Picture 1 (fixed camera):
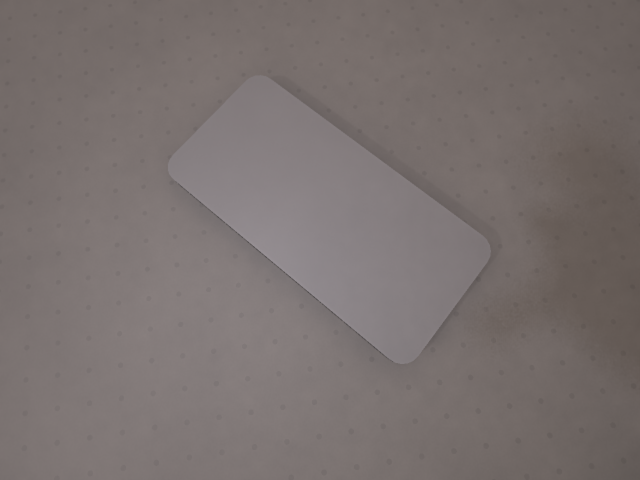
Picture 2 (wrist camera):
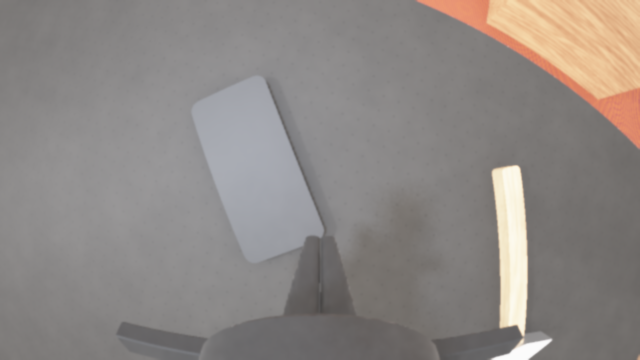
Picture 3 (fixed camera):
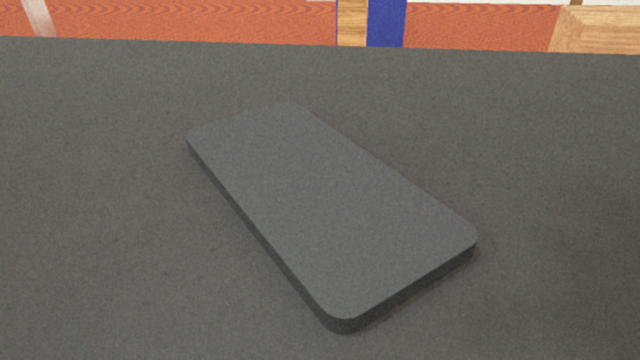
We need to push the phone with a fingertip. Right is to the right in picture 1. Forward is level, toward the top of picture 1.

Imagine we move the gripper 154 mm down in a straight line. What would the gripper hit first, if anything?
The phone
